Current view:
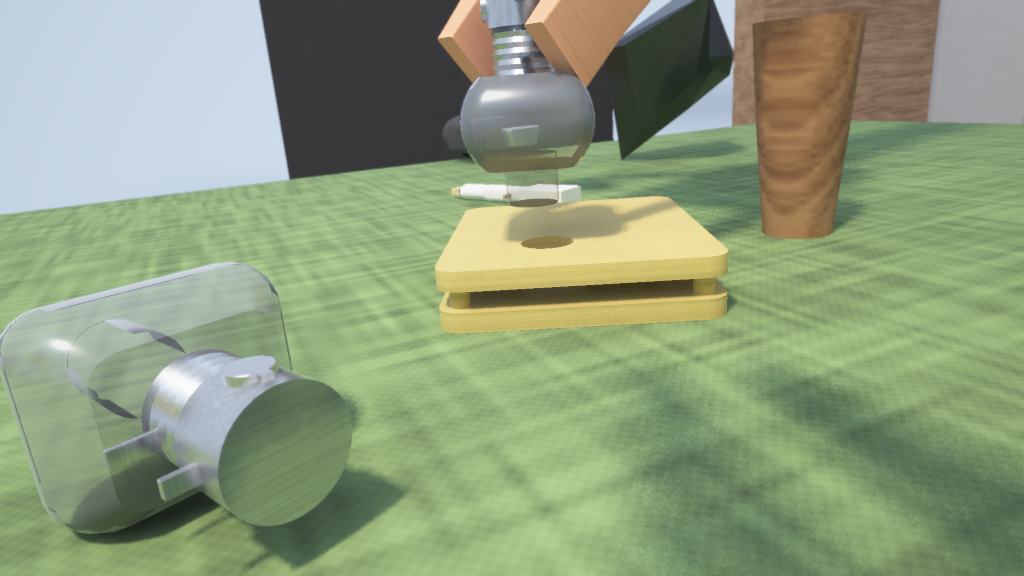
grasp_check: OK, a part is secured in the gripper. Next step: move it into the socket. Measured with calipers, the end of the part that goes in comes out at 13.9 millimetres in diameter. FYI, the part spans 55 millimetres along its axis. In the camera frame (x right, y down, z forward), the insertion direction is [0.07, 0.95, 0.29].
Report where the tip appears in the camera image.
(533, 202)
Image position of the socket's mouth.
(547, 242)
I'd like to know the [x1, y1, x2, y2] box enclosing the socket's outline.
[520, 236, 573, 248]
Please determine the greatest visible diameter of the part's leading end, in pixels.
49 px
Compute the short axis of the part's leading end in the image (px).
8 px
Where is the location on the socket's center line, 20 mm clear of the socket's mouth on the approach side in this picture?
(542, 166)
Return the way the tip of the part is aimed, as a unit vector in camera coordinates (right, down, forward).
[0.07, 0.95, 0.29]
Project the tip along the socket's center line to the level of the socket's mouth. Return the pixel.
(535, 238)
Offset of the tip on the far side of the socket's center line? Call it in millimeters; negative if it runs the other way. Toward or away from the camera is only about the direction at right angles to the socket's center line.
5.5
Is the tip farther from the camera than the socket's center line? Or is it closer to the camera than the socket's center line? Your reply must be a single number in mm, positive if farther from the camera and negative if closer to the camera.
5.5
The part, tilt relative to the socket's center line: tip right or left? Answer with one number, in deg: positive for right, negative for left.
0
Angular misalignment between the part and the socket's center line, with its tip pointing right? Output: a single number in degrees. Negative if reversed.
0
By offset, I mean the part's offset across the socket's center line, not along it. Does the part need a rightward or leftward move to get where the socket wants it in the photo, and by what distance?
Rightward, 3.0 mm
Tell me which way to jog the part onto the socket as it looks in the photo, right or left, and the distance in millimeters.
Right, 3.0 millimeters
